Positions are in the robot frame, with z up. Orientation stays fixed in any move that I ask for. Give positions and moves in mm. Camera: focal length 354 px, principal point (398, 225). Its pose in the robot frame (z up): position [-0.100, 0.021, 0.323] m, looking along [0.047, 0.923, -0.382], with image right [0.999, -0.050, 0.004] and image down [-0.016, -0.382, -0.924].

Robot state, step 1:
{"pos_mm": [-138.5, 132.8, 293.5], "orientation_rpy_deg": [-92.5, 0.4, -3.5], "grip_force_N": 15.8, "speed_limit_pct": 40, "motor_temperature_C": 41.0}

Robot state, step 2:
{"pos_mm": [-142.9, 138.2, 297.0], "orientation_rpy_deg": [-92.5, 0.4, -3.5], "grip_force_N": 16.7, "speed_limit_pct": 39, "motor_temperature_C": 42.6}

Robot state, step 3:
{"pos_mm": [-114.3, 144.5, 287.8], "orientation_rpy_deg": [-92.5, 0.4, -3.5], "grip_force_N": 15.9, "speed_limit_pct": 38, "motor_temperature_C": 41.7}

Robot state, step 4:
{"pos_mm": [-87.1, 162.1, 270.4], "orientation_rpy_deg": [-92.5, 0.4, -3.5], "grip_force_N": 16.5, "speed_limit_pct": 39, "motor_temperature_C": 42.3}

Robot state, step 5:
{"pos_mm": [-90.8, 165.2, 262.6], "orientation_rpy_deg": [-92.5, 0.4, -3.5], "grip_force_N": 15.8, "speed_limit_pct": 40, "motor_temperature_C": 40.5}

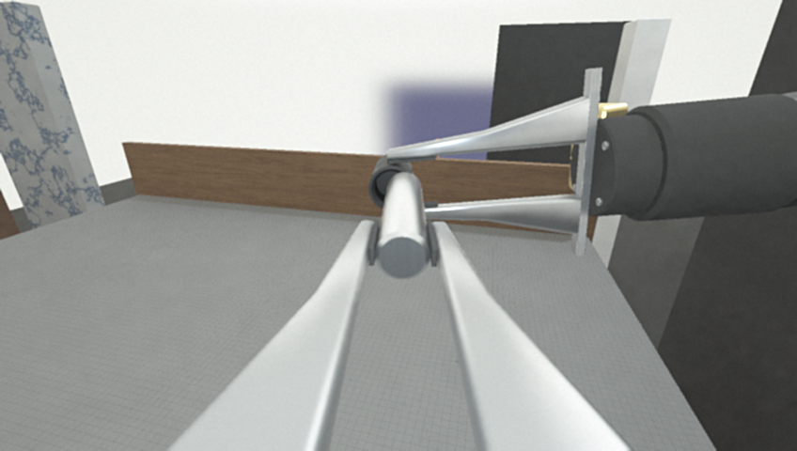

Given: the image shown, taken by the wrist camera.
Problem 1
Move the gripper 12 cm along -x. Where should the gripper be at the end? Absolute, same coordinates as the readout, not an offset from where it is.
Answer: [-210.8, 165.2, 262.6]
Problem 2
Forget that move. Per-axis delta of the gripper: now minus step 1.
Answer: [47.7, 32.4, -30.9]
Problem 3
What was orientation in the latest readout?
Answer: [-92.5, 0.4, -3.5]
